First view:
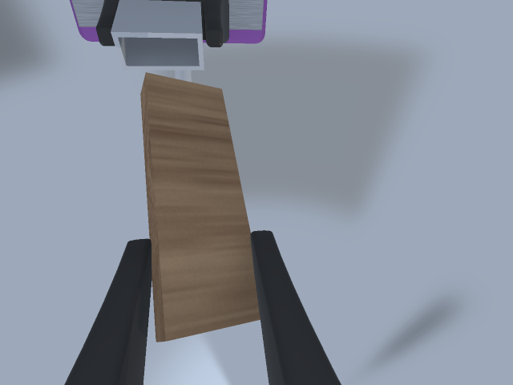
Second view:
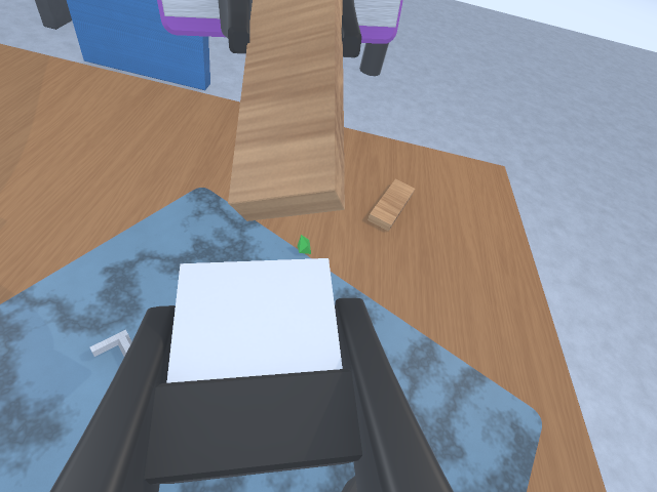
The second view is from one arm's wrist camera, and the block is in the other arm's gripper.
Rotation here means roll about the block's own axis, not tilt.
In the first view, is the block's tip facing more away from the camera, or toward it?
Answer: Away
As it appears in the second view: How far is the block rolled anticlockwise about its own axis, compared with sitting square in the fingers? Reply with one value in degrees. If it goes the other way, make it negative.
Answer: +22
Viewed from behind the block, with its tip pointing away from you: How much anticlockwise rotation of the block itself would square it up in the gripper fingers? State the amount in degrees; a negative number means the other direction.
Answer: +22
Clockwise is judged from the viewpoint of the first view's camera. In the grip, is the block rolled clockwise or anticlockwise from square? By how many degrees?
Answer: Clockwise, 22°
